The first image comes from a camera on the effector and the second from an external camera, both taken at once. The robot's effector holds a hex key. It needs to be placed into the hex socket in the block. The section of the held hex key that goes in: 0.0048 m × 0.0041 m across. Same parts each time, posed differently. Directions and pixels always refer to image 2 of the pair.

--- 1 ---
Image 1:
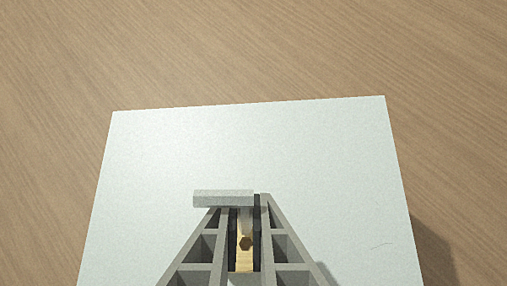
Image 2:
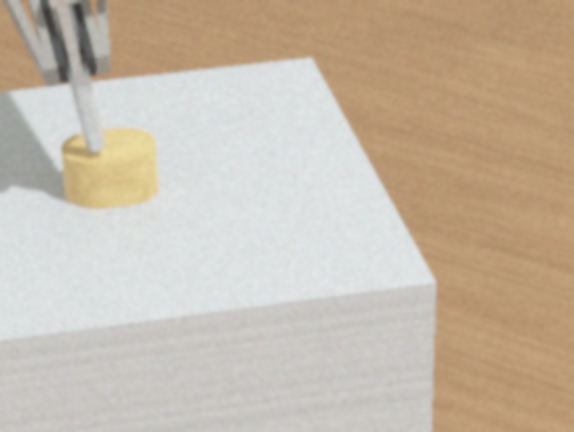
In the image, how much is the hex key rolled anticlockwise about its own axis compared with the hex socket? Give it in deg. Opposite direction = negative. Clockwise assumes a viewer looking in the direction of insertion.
0
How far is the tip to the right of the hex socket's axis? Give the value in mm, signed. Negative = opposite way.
0
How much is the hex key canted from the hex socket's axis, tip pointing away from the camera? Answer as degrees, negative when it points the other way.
4
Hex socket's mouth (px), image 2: (94, 146)
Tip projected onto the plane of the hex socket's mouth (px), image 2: (97, 155)

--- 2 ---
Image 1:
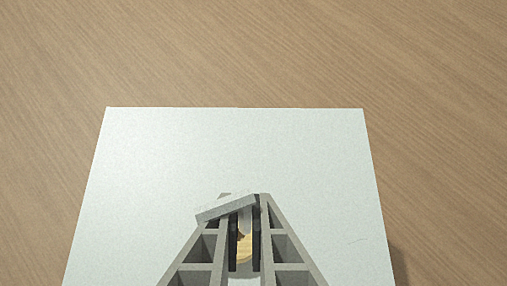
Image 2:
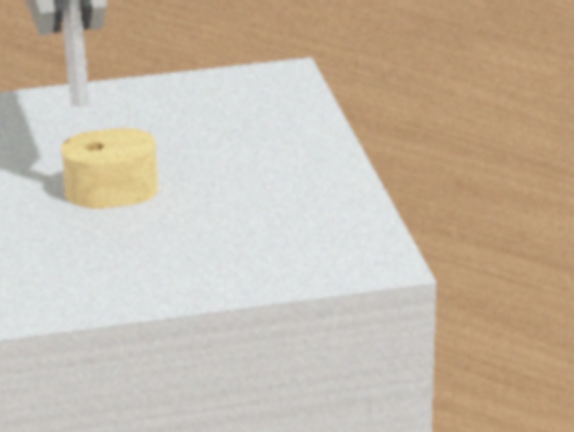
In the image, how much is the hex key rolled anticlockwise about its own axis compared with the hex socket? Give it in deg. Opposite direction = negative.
21
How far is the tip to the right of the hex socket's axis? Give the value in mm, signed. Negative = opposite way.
-2
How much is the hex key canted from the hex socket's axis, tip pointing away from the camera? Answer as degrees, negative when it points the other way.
0
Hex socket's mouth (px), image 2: (94, 146)
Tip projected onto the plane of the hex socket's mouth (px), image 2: (84, 147)

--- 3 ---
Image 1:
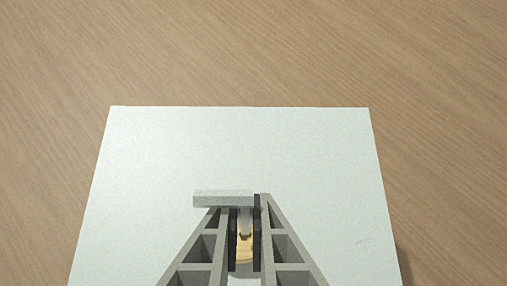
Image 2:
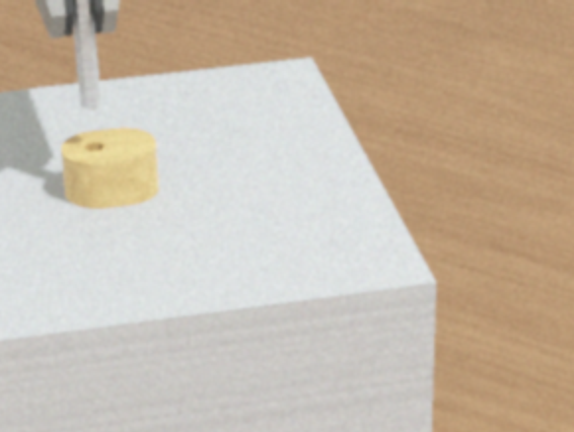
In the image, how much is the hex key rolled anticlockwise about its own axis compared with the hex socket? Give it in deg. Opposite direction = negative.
0
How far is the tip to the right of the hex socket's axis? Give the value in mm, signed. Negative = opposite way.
0
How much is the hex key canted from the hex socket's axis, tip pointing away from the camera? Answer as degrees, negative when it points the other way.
0
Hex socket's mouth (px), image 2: (94, 146)
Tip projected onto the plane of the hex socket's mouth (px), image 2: (94, 146)

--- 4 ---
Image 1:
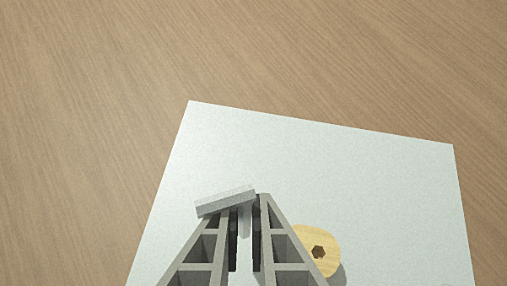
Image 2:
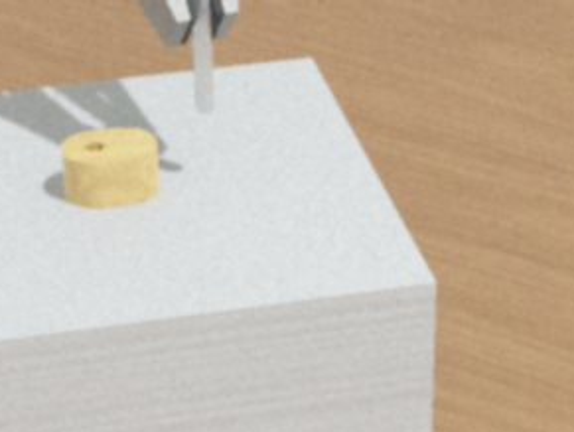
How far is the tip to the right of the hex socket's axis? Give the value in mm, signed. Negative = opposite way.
26
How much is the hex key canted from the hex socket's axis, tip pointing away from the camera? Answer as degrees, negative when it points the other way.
0
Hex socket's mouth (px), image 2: (94, 146)
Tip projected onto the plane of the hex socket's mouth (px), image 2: (206, 134)
